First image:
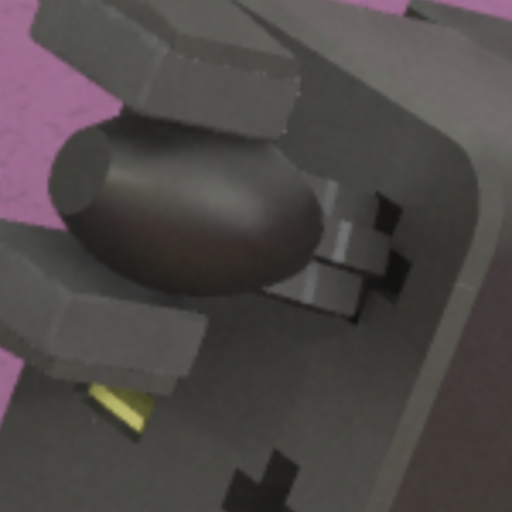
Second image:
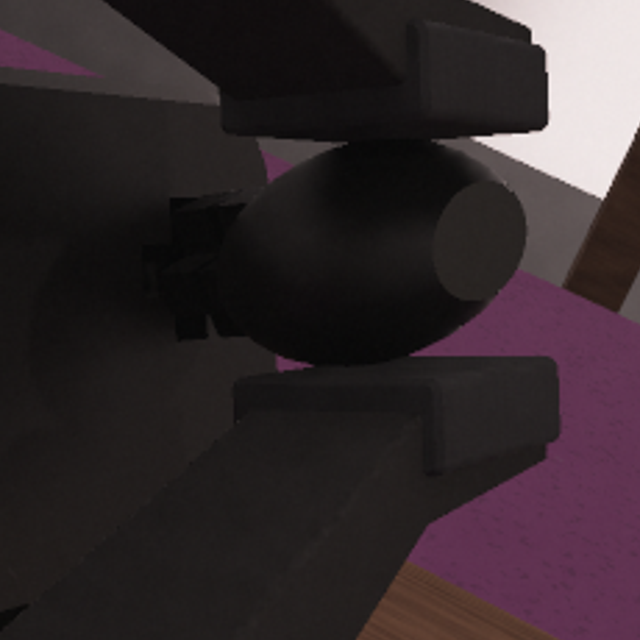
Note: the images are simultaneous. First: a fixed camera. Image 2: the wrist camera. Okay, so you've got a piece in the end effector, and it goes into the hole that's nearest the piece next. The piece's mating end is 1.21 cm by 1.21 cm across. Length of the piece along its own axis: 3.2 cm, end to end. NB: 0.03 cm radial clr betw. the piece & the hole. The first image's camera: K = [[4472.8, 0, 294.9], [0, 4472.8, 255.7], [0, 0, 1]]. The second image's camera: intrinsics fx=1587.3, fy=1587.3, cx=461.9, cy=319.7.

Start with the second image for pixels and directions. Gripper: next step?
Swing the piece's back end 2 degrees toward the bottom of the picture and 12 degrees away from the viewer, pivoting on its tip. Twist it 22 degrees clockwise, as seen from its back end. Shift the piece 0.5 mm toward the viewer. Then guide it straight in.
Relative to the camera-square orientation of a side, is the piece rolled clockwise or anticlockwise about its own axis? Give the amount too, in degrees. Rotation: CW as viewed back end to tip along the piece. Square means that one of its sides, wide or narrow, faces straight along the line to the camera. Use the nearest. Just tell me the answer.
20 degrees anticlockwise
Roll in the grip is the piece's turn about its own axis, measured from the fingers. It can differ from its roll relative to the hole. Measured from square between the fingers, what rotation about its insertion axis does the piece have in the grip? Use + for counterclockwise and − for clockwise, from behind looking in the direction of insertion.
22°
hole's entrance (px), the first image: (366, 258)
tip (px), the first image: (357, 257)
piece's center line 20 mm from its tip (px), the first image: (184, 203)
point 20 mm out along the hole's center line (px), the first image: (211, 229)
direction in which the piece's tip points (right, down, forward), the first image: [0.83, 0.26, 0.49]
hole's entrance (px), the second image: (189, 269)
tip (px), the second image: (208, 267)
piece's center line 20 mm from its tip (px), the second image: (370, 251)
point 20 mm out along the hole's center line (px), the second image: (380, 262)
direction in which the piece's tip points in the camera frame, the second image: [-0.76, 0.04, 0.65]
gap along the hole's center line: 1.7 mm
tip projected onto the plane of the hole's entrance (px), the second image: (192, 267)
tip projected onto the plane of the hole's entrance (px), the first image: (369, 259)
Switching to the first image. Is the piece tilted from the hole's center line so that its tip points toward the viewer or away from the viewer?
toward
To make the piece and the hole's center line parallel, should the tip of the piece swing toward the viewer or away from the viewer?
away
